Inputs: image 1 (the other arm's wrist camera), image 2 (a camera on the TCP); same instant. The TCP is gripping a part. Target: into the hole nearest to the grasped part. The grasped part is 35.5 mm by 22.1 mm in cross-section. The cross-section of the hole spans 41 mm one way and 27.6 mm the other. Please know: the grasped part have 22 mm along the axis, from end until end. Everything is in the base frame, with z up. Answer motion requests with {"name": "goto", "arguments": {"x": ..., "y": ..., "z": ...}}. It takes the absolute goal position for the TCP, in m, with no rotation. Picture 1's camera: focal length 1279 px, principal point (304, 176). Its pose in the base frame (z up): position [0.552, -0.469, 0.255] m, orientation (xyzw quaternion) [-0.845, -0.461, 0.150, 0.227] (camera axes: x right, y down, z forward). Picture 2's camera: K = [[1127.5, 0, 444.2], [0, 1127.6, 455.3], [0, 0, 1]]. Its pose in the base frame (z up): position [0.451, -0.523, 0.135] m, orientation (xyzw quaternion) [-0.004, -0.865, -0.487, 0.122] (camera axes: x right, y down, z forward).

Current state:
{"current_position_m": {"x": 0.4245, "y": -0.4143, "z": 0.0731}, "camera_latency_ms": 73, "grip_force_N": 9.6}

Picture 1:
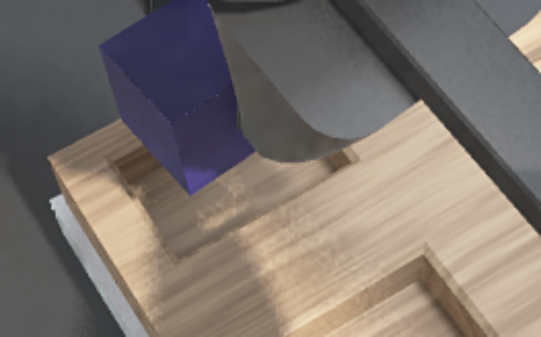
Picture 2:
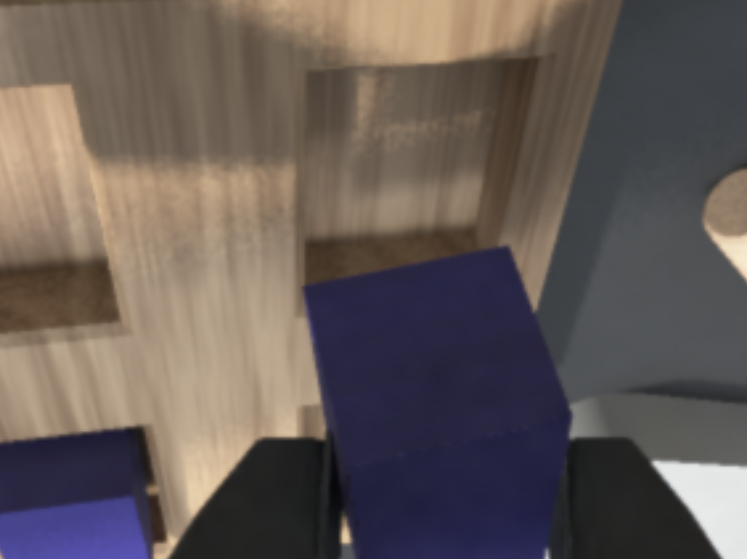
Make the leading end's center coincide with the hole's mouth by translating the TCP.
{"name": "goto", "arguments": {"x": 0.4190, "y": -0.4142, "z": 0.0475}}

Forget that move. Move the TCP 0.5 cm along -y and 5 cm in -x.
{"name": "goto", "arguments": {"x": 0.3745, "y": -0.4193, "z": 0.0731}}
